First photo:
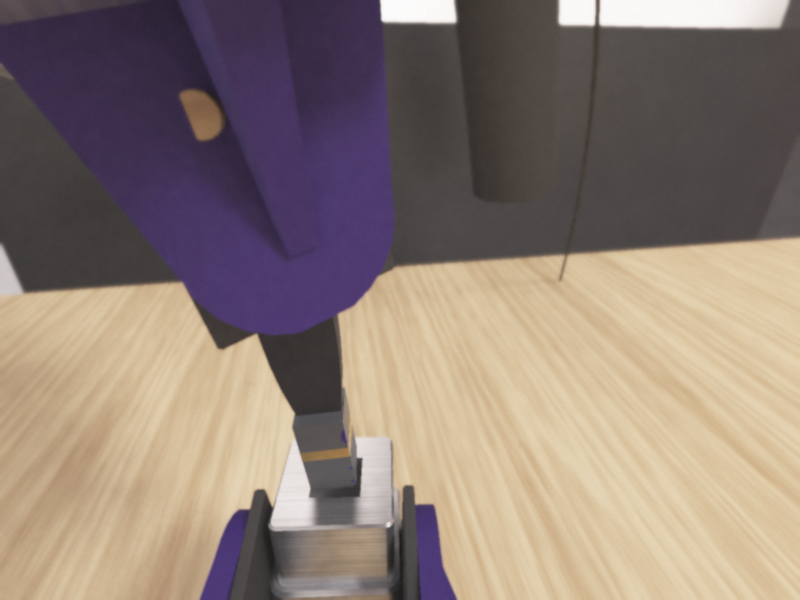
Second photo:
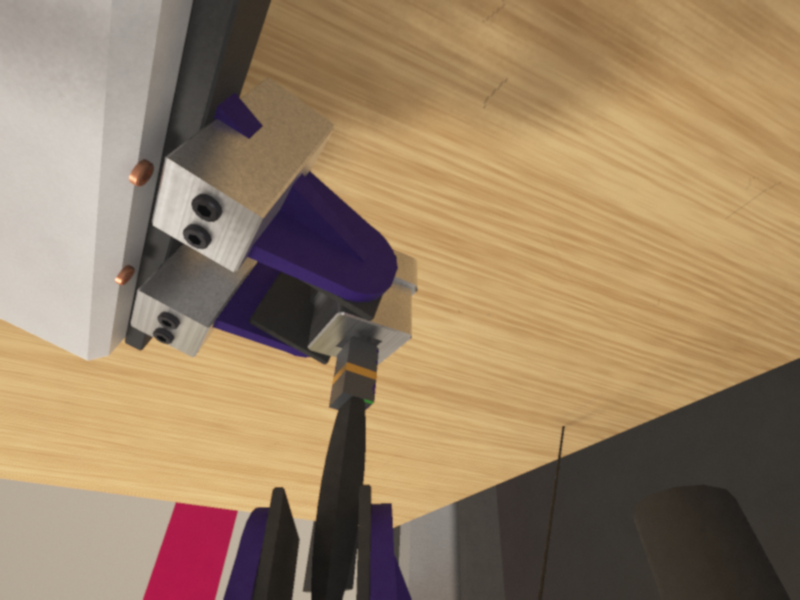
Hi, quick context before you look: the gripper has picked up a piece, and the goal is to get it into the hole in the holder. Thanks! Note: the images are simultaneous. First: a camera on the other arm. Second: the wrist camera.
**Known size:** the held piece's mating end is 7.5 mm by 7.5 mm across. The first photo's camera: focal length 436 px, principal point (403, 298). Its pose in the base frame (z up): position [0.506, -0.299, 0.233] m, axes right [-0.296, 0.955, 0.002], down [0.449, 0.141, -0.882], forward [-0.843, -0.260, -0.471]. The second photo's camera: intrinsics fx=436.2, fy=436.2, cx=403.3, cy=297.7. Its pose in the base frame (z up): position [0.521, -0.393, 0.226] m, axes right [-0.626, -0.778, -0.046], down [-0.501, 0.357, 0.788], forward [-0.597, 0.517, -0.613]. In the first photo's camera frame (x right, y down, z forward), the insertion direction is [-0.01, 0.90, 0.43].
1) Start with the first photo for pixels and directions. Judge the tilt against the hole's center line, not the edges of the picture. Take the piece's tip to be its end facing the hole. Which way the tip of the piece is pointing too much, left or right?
It points too much to the right.
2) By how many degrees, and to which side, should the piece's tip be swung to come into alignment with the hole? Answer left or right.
6 degrees, left
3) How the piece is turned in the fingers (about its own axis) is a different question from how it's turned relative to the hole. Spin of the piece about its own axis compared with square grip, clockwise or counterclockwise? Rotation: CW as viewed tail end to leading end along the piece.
Clockwise
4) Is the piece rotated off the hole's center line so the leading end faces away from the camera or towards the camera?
Away
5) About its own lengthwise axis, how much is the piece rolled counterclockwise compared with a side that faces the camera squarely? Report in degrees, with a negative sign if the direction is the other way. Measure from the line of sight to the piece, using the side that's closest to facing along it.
-15
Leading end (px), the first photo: (336, 474)
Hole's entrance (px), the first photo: (337, 476)
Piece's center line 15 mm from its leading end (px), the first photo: (320, 410)
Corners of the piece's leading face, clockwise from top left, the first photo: (321, 462), (353, 458), (352, 486), (318, 490)
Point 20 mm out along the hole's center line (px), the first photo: (329, 381)
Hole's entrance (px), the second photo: (358, 343)
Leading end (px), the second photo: (358, 345)
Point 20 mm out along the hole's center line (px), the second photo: (352, 424)
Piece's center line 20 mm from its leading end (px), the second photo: (349, 422)
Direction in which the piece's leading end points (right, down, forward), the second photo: [0.03, -0.73, 0.69]
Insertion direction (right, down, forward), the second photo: [0.01, -0.81, 0.59]
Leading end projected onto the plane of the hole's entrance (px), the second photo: (358, 343)
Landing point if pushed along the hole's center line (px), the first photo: (336, 476)
